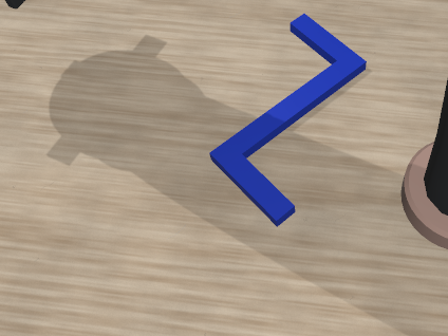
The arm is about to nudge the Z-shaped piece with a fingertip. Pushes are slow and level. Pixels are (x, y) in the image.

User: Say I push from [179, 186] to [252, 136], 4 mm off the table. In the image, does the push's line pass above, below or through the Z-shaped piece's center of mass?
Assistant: Through it

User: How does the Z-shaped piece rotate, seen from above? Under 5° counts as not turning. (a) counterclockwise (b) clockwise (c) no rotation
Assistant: c
